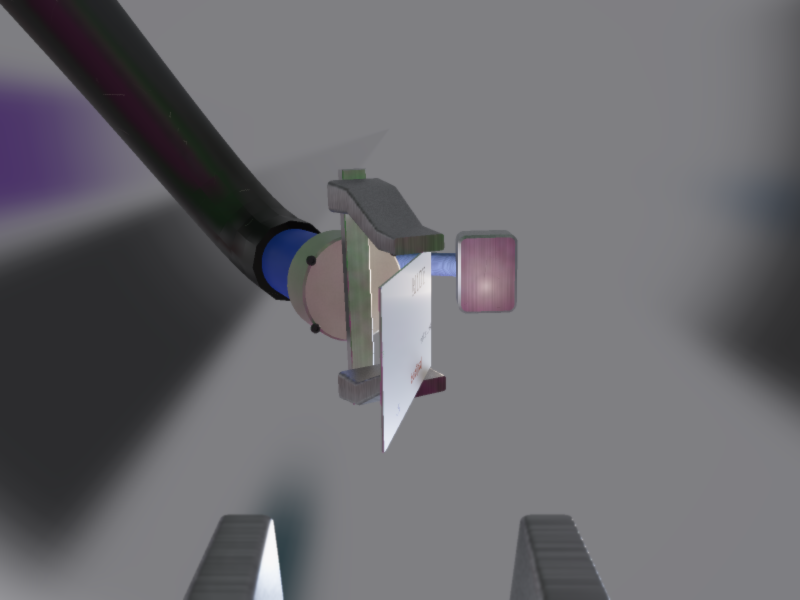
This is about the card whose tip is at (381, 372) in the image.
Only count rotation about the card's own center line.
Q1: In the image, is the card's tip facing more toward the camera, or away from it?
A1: toward
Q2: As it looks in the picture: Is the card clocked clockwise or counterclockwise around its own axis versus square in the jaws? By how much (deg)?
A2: 1.0° clockwise
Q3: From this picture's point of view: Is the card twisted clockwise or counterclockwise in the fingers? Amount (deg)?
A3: 1.0° clockwise
